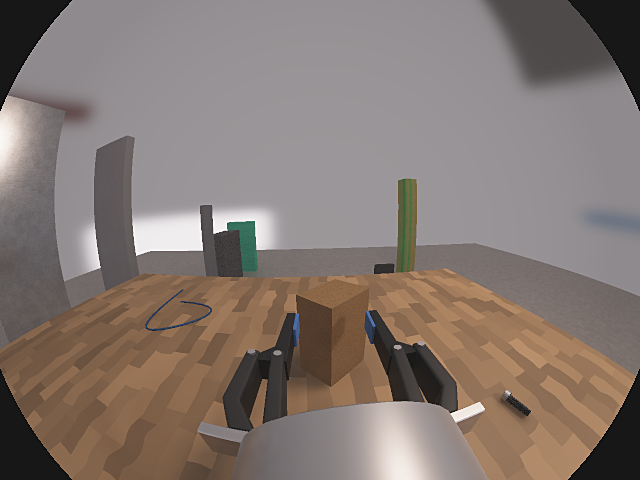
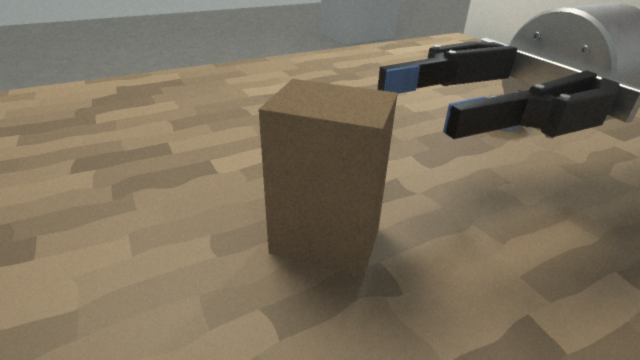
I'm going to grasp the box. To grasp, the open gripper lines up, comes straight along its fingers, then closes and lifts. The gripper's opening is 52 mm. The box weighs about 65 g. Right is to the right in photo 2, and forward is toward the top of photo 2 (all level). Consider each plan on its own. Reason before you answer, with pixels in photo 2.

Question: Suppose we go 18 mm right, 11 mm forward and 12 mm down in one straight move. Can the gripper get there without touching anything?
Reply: Path of the gripper's tip: (413, 99) to (437, 111)
Height above the table: 90 mm to 79 mm
Nothing is in the way.
Answer: Yes.

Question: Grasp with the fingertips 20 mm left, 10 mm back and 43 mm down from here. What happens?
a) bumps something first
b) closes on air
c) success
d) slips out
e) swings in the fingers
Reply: Open fingertips: (349, 153) and (397, 197)
Their height above the table: 48 mm
Way in: clear.
The fingers overlap it by 12 mm from their tips.
They meet a corner or a slope.
That's too steep for friction to hold.
Answer: d

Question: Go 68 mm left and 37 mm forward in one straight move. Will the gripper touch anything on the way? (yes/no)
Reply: Path of the gripper's tip: (413, 99) to (294, 74)
Height above the table: 90 mm to 90 mm
After 28 mm, a finger hits the box at (391, 119).
Answer: yes

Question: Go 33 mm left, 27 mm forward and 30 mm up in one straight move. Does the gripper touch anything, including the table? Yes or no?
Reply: Path of the gripper's tip: (413, 99) to (353, 30)
Height above the table: 90 mm to 120 mm
Nothing is in the way.
Answer: No

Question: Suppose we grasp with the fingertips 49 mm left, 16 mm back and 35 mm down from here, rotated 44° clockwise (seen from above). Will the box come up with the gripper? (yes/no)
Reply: Open fingertips: (308, 193) and (335, 146)
Their height above the table: 55 mm
Way in: clear.
The fingers overlap it by 33 mm from their tips.
Width at the pads: 44 mm
Once gripped, the pads press on it head-on.
Weight: about 65 g
Center of mass: (328, 179)
The pads can hold that.
Answer: yes

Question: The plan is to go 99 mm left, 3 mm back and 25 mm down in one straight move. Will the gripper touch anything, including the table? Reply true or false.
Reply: Path of the gripper's tip: (413, 99) to (237, 138)
Height above the table: 90 mm to 65 mm
After 30 mm, a finger hits the box at (389, 117).
Answer: true
